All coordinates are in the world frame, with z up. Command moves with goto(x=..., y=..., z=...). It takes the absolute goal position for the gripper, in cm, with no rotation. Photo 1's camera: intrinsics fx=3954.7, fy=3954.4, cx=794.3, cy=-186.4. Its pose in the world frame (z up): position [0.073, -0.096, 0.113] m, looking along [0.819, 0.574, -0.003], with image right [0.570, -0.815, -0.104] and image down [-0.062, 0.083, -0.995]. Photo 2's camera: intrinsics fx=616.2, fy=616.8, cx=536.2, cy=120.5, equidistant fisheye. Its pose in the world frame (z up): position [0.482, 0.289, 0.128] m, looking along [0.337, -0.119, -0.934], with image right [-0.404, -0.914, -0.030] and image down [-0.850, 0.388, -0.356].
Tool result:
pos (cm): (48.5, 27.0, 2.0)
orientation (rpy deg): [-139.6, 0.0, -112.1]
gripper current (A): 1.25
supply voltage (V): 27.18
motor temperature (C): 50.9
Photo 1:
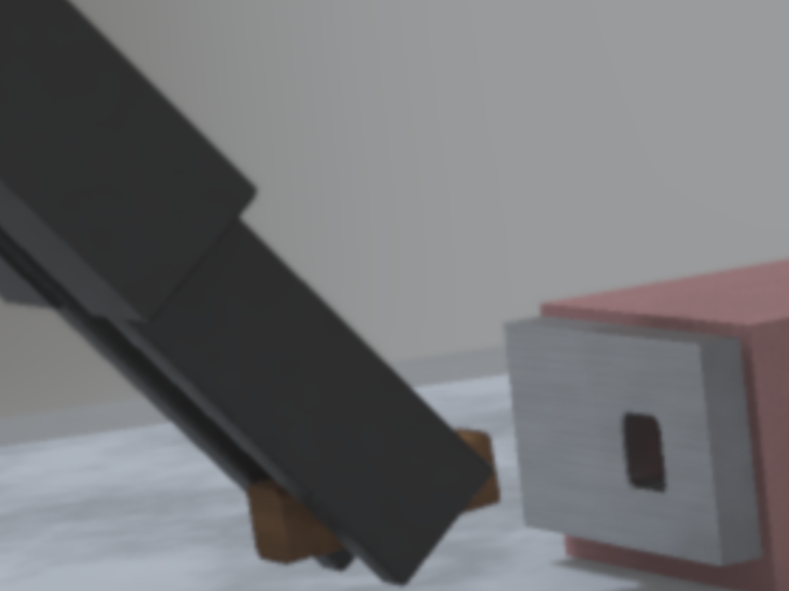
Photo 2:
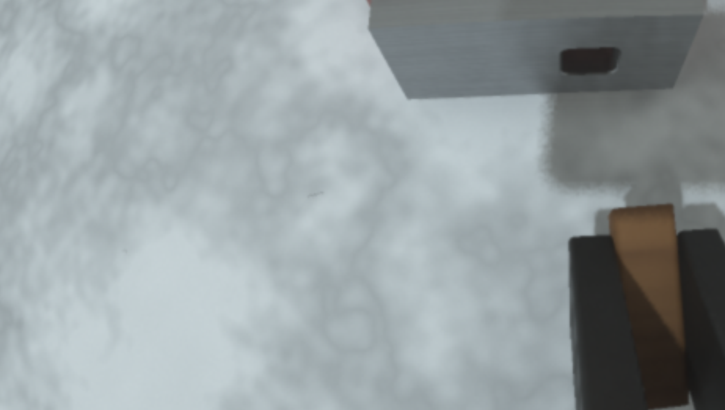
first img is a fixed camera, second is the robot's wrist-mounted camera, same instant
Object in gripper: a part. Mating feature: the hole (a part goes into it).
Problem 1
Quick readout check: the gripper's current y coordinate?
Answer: 27.0
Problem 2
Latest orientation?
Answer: [-139.6, 0.0, -112.1]
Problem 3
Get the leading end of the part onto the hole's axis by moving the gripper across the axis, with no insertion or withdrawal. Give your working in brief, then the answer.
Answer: Now at (48.5, 27.0, 2.0)
Move by (0.2, 0.6, -0.4)
x: 48.5 + 0.2 = 48.7
y: 27.0 + 0.6 = 27.6
z: 2.0 - 0.4 = 1.6
So: goto(x=48.7, y=27.6, z=1.6)
